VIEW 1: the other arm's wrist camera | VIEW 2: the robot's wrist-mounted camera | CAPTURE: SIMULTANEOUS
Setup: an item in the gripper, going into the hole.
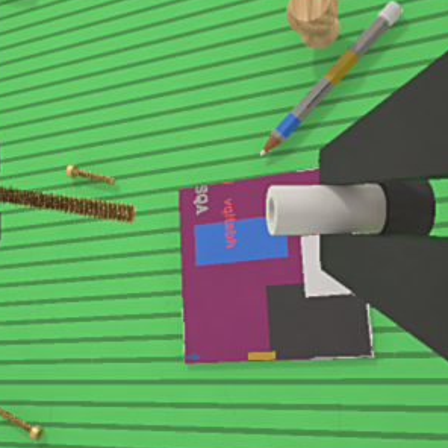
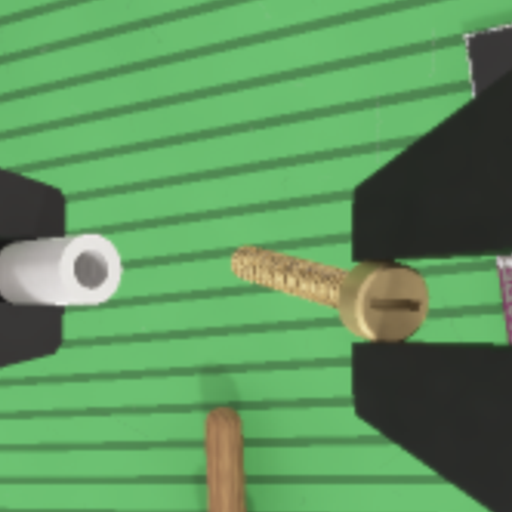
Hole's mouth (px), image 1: (271, 210)
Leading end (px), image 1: (133, 214)
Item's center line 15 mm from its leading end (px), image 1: (57, 202)
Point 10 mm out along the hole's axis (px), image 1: (219, 211)
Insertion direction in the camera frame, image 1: [1.00, -0.02, 0.06]
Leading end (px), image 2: (245, 262)
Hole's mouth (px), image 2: (91, 269)
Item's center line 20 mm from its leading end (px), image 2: (331, 286)
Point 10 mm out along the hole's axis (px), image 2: (130, 266)
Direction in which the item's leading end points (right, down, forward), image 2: [-0.28, -0.20, 0.94]
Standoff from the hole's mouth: 26.3 mm
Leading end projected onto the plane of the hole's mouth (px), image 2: (126, 268)
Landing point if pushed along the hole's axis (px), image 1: (265, 212)
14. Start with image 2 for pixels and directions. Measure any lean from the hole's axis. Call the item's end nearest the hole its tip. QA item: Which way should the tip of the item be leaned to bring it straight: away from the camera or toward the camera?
The tip should be leaned 12° toward the camera.
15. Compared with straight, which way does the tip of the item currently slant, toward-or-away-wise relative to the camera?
Away from the camera
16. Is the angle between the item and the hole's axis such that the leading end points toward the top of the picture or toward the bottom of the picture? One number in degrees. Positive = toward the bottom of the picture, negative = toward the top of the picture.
-8
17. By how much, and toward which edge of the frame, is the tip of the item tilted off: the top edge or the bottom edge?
8° toward the top edge
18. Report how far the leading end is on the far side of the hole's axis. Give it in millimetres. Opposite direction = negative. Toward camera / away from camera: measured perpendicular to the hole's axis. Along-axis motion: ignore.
5.5
